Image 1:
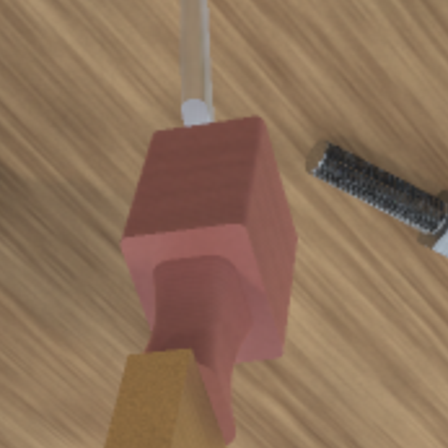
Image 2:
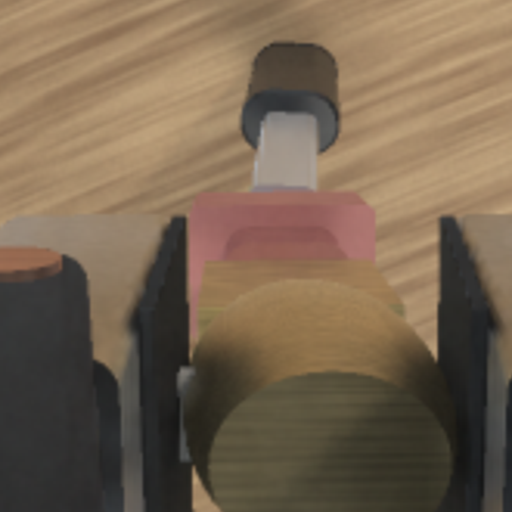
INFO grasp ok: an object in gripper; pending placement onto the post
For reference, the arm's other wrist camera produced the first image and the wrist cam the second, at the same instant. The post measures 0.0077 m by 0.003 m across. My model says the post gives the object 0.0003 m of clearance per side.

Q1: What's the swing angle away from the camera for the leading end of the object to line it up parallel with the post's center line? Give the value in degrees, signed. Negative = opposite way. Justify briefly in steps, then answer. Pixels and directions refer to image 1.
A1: If it were straight, the object would be seen about 36° from end-on
It's seen about 36° from end-on
Its rear end leans 36 - 36 = 0°
Final answer: 0

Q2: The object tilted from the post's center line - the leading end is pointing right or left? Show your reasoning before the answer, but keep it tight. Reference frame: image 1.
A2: Leading end at (226, 187)
30 mm back along its center line: (188, 373)
If it were straight, that would be at (238, 377)
The difference has a component of 50.2 px left
At about 10.89 px/mm, that's 50.2 / 10.89 = 4.6 mm
Its rear end leans asin(4.6 / 30) = 9° that way, so its leading end points right
Final answer: right

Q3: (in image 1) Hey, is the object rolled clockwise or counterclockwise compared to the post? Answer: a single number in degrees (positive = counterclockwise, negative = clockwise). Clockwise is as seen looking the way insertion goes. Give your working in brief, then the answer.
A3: Across its leading end, its midline runs from (171, 195) to (282, 179)
Matched to the post, that would run from (170, 192) to (282, 182)
So it's rolled about 3° counterclockwise
Final answer: 3

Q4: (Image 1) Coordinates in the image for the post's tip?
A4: (198, 126)

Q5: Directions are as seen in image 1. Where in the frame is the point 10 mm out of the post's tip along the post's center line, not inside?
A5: (200, 175)

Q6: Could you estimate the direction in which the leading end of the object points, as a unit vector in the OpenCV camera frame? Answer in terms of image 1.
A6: [0.10, -0.41, 0.91]

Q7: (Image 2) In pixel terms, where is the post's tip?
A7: (283, 198)

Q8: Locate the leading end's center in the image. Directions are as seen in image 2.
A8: (277, 251)

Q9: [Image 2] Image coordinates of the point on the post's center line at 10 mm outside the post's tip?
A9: (281, 219)

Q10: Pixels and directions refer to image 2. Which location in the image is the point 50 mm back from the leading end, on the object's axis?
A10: (294, 319)

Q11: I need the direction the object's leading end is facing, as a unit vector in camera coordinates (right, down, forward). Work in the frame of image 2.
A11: [-0.05, -0.11, 0.99]

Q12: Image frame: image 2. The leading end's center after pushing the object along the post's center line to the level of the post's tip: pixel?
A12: (280, 223)

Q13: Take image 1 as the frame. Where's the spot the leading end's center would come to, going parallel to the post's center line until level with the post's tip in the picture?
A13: (222, 123)
